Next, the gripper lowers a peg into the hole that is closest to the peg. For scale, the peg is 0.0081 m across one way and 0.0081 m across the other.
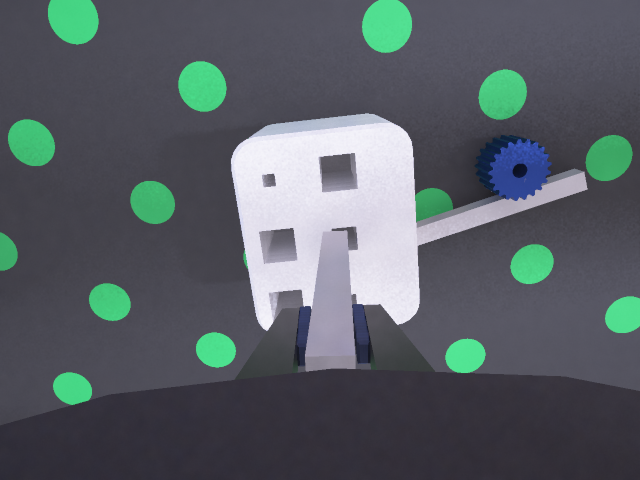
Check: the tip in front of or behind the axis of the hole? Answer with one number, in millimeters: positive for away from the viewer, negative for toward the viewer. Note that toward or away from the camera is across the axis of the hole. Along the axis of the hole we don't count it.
0.6
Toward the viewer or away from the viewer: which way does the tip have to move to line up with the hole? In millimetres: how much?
Toward, 0.6 mm
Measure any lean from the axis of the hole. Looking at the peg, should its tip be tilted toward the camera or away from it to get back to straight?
toward
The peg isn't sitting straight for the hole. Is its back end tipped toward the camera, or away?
Toward
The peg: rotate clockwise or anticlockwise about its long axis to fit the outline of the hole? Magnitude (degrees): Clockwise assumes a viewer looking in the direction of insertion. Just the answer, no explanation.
Anticlockwise, 3°
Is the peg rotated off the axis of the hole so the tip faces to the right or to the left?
Right
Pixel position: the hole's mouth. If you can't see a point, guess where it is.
[344, 239]
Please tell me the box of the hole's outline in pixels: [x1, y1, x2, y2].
[331, 226, 358, 252]
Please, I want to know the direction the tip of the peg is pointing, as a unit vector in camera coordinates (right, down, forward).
[0.04, -0.26, 0.96]
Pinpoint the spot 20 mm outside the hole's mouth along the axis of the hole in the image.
[348, 260]
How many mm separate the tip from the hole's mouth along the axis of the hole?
0.5 mm
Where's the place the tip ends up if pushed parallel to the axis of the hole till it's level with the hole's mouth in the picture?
[335, 242]
